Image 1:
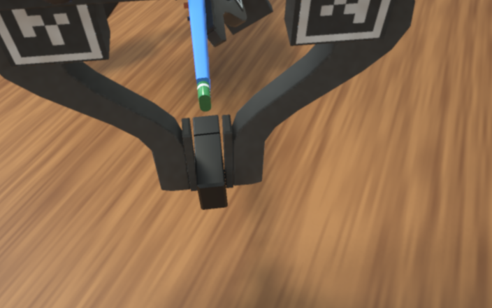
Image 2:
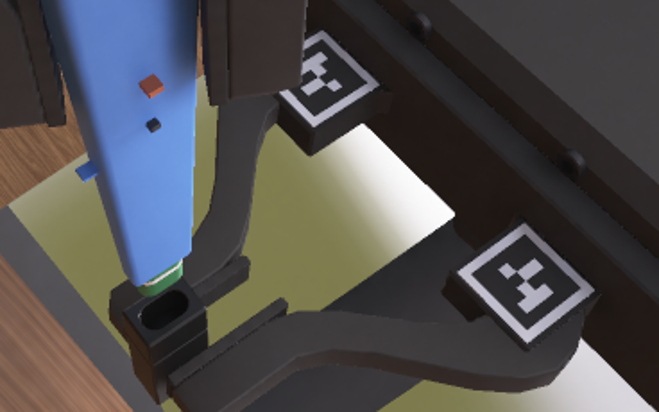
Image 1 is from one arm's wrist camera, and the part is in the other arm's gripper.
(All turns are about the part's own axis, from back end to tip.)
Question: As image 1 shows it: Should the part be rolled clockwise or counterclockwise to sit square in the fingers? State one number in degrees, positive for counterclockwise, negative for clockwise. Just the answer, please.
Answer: 28

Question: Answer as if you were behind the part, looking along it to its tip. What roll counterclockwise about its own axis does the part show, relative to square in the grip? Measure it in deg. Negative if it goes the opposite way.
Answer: 28

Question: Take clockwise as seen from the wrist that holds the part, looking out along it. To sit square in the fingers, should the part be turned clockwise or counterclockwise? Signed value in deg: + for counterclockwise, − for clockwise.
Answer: -28
